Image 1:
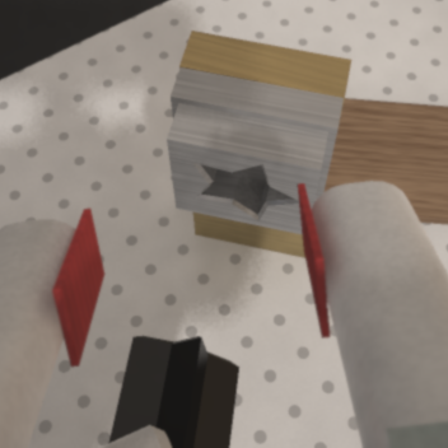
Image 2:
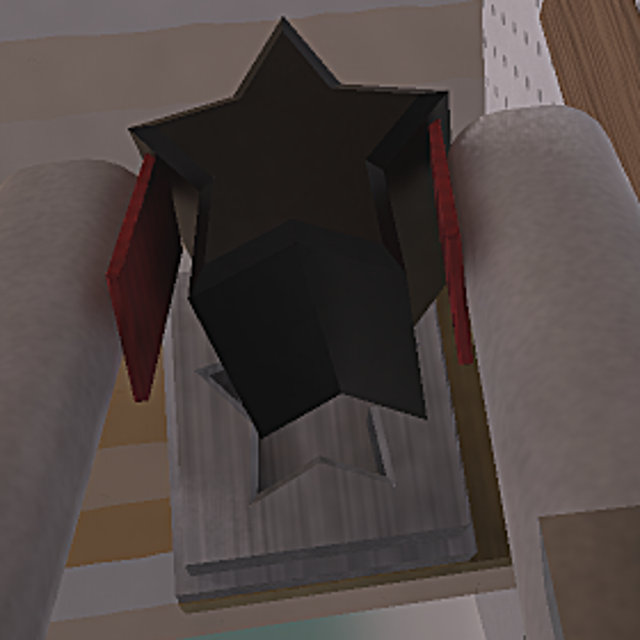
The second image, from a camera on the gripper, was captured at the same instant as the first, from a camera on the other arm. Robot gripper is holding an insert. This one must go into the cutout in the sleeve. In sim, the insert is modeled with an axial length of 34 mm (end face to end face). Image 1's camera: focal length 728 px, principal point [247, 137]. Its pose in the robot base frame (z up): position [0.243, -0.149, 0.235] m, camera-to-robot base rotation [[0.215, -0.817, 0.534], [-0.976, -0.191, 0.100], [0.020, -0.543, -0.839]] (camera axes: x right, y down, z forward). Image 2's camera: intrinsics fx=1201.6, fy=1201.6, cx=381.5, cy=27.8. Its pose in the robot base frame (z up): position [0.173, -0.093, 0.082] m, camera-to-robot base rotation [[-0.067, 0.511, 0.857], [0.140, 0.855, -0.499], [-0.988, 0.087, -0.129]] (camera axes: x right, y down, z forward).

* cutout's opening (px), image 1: [242, 190]
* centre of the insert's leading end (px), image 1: [182, 353]
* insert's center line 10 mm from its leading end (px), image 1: [174, 398]
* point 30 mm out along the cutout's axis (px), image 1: [213, 304]
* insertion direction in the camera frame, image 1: [0.22, -0.82, 0.53]
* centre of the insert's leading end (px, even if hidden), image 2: [337, 325]
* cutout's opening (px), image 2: [312, 393]
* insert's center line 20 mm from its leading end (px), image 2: [312, 234]
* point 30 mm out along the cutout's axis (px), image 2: [317, 323]
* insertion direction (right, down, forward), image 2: [-0.07, 0.51, 0.86]
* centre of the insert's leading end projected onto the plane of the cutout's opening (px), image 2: [326, 424]
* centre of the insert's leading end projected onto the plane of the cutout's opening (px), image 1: [226, 190]

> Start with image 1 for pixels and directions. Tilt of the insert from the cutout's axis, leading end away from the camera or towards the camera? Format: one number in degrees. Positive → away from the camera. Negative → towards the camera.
8

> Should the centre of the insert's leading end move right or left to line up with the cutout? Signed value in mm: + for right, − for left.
3.9

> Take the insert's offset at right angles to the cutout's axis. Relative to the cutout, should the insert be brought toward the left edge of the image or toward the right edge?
It should be brought toward the right edge.

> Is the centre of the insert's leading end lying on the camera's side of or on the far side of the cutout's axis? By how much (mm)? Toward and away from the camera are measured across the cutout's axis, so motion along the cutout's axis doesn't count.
1.7 mm to the far side

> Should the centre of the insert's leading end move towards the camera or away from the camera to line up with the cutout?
towards

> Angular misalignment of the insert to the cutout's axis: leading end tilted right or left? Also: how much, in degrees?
5° left

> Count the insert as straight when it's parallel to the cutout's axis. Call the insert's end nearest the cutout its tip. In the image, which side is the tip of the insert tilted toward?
Left

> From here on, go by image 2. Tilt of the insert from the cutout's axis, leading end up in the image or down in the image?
down
